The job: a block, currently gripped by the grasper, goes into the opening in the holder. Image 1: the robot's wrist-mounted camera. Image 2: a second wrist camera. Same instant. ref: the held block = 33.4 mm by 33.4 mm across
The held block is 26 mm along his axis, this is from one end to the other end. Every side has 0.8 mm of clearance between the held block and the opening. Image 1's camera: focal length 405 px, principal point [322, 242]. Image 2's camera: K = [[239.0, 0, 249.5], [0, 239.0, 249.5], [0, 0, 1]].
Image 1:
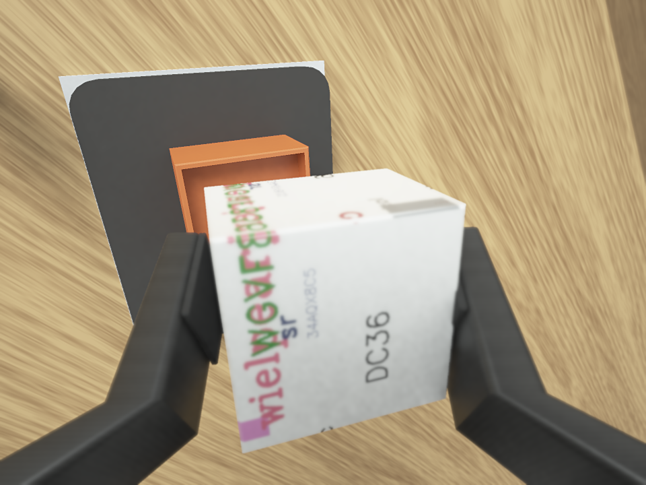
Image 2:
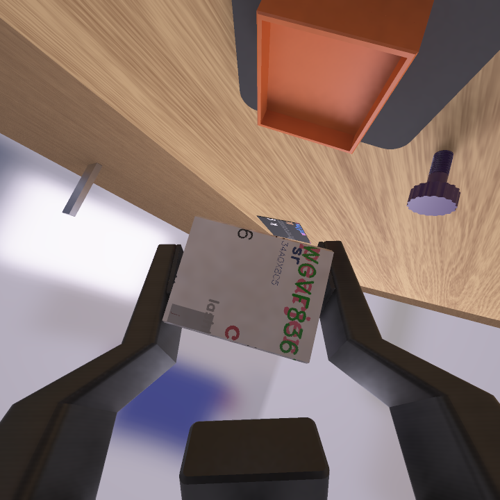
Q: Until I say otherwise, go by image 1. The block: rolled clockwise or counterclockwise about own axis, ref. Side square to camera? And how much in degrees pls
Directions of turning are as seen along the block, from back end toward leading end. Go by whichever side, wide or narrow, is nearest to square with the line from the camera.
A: clockwise, 26 degrees
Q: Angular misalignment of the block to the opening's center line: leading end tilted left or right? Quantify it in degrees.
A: right, 6 degrees
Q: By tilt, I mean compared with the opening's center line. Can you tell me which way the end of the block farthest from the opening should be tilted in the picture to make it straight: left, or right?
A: Right
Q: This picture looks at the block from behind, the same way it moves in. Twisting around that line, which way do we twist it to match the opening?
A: Counterclockwise.
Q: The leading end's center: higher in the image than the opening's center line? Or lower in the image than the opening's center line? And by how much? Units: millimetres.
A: higher, 7.4 mm
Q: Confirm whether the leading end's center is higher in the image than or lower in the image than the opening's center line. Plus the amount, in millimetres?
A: higher, 7.4 mm
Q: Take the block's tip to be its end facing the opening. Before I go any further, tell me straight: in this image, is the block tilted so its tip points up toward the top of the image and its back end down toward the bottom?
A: No
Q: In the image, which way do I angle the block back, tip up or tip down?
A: Tip up
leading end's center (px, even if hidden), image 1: [305, 261]
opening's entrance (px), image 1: [253, 218]
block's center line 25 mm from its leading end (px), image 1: [349, 332]
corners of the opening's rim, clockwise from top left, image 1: [181, 169], [304, 152], [311, 258], [203, 282]
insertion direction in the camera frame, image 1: [-0.38, -0.38, 0.85]
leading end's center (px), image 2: [261, 244]
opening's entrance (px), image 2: [314, 99]
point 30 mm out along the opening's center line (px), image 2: [282, 185]
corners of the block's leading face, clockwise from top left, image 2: [197, 215], [331, 250], [303, 263], [218, 241]
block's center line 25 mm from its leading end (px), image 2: [239, 327]
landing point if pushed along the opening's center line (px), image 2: [309, 117]
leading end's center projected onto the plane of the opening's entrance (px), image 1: [250, 194]
